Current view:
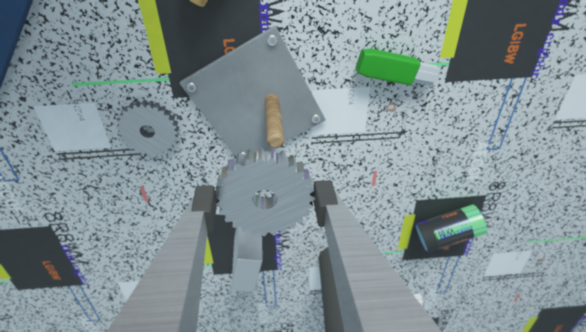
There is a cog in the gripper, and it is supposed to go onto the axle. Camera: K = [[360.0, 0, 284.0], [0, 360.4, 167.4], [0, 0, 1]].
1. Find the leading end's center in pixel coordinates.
(265, 188)
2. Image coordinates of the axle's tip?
(275, 142)
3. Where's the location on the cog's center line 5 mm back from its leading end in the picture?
(264, 196)
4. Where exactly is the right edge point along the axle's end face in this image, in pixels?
(281, 141)
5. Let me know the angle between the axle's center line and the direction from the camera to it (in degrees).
32°
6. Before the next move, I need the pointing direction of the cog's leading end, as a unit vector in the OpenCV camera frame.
[-0.03, -0.56, 0.83]
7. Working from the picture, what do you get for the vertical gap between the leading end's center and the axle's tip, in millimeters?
49.3 mm
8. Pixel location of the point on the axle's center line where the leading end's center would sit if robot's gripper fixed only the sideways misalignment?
(281, 202)
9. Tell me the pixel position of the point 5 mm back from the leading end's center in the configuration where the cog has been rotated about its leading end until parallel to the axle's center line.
(265, 196)
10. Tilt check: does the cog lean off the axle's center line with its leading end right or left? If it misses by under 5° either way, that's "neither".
neither
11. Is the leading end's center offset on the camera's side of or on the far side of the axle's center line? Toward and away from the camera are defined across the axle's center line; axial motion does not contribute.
Camera's side
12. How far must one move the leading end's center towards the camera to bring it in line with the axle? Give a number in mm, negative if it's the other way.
-8.4
